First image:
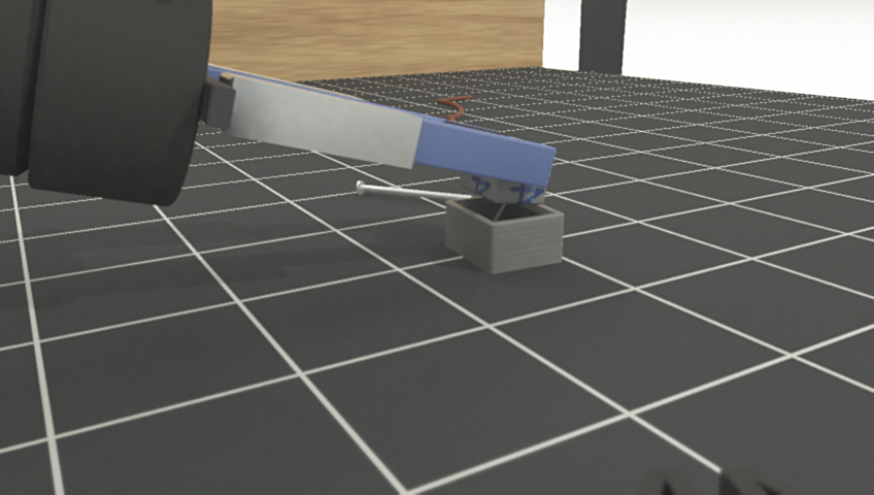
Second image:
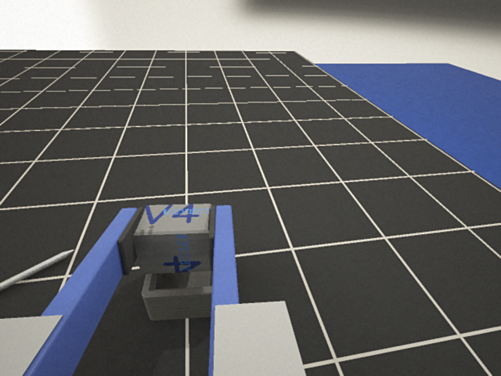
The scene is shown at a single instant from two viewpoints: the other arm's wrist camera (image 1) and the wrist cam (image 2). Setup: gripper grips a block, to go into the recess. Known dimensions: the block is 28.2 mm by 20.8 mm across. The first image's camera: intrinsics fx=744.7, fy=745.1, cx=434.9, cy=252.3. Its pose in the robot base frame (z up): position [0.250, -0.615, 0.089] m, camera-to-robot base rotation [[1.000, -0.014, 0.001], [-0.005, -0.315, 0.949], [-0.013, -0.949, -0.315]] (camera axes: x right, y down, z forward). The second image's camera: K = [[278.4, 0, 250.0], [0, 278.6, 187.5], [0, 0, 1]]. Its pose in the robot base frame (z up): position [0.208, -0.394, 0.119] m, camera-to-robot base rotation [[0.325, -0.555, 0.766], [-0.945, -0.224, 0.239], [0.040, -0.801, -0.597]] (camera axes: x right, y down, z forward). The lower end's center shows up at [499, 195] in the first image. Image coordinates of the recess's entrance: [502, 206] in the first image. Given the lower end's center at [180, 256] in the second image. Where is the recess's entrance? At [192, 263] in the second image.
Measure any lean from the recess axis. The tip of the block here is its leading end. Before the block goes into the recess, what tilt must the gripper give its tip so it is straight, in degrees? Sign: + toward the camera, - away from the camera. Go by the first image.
-4°

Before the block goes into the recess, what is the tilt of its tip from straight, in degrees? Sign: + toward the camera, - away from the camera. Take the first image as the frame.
+4°

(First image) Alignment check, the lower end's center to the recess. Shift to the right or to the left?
Right

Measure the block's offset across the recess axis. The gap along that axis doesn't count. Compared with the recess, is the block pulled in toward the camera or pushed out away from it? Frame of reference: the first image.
Pushed out

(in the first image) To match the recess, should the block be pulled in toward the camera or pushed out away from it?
Pulled in

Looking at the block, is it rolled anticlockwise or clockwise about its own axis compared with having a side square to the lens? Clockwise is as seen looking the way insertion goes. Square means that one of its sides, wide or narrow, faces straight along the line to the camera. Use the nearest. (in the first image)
Anticlockwise
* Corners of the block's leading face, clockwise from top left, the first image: [461, 187], [504, 189], [540, 204], [494, 203]
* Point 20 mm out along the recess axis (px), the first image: [503, 153]
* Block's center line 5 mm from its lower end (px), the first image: [501, 182]
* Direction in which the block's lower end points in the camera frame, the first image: [-0.13, 0.96, 0.25]
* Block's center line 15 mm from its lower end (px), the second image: [176, 228]
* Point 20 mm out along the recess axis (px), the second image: [188, 231]
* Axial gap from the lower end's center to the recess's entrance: 2.9 mm
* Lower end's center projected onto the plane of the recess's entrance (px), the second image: [180, 260]
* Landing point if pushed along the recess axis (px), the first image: [499, 203]
